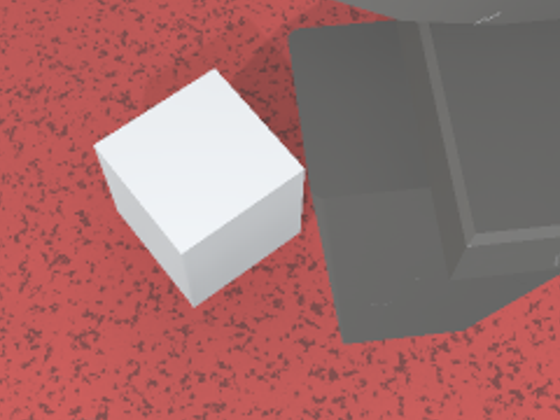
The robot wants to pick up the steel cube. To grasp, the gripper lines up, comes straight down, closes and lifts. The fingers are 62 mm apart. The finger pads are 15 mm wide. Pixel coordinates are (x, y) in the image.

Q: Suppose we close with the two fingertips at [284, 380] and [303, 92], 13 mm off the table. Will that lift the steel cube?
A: No.
